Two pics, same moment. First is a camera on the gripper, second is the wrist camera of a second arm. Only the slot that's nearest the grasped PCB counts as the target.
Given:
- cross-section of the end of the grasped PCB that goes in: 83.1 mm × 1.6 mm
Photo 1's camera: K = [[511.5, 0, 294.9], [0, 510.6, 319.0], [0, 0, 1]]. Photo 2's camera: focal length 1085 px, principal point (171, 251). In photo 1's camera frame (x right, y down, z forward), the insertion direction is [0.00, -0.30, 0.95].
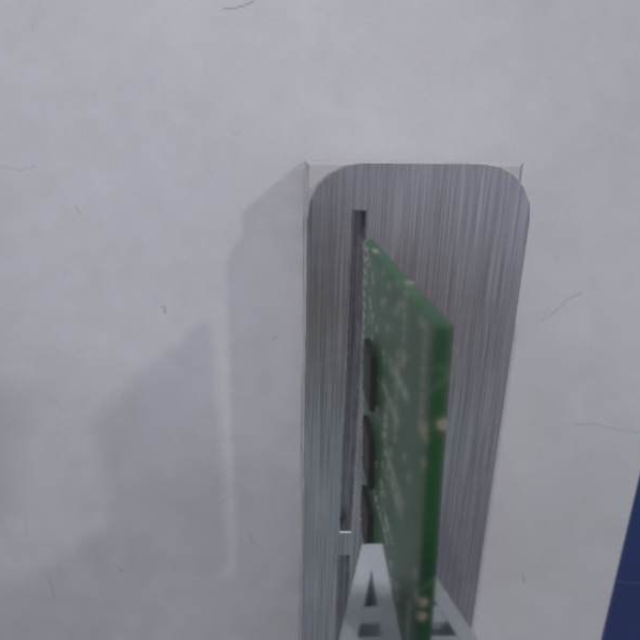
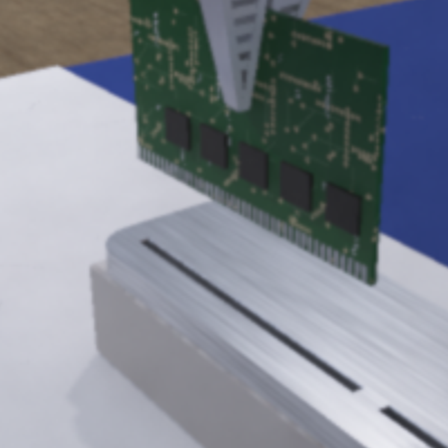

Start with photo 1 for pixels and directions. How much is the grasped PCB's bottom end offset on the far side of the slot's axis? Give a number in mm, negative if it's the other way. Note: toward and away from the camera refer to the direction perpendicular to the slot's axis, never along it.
1.8
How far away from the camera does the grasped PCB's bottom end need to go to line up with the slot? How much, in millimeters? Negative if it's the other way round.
-1.8
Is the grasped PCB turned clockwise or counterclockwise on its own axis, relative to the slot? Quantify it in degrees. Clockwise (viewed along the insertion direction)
Counterclockwise, 2°
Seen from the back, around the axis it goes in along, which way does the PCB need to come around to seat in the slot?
Clockwise
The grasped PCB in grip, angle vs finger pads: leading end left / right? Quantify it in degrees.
0°
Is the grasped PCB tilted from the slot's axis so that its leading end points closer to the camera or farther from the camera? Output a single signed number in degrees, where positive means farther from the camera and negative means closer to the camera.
0
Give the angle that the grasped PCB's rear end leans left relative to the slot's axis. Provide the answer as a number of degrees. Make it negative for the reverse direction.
0
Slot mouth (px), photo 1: (351, 388)
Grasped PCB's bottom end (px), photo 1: (364, 449)
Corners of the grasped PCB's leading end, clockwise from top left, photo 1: (363, 250), (372, 250), (365, 606), (358, 606)
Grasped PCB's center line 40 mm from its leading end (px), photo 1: (405, 626)
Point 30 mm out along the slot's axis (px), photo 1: (367, 457)
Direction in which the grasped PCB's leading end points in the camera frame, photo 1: [0.00, -0.30, 0.95]
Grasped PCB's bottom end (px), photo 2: (242, 214)
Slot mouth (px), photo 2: (238, 305)
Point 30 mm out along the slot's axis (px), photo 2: (236, 189)
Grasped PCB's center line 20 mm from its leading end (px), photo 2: (241, 130)
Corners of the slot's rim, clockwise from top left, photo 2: (141, 242), (150, 239), (360, 385), (350, 389)
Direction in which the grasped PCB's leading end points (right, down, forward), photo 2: [0.04, 0.88, 0.46]
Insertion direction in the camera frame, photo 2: [0.04, 0.88, 0.46]
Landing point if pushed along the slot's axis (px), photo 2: (243, 308)
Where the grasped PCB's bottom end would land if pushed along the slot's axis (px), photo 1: (352, 394)
